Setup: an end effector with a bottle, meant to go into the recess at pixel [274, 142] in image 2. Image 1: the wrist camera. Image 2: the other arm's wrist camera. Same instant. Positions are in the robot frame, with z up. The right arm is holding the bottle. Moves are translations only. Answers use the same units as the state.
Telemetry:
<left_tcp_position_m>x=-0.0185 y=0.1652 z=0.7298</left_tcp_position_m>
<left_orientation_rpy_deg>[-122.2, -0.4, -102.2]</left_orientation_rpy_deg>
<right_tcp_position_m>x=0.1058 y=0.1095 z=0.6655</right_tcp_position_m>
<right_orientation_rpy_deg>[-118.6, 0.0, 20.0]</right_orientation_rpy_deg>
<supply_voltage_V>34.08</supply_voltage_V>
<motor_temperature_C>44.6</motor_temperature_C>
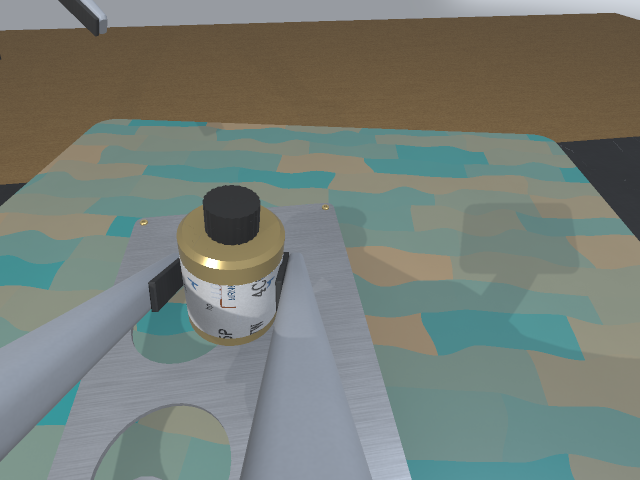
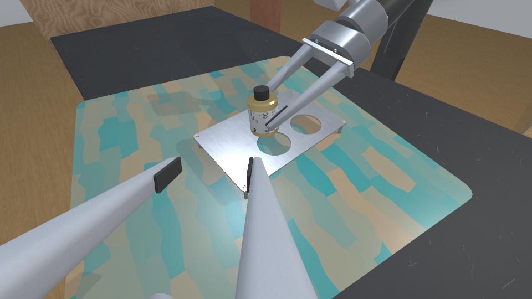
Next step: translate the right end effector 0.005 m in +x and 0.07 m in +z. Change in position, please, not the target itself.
x=0.0050 y=0.0000 z=0.0700
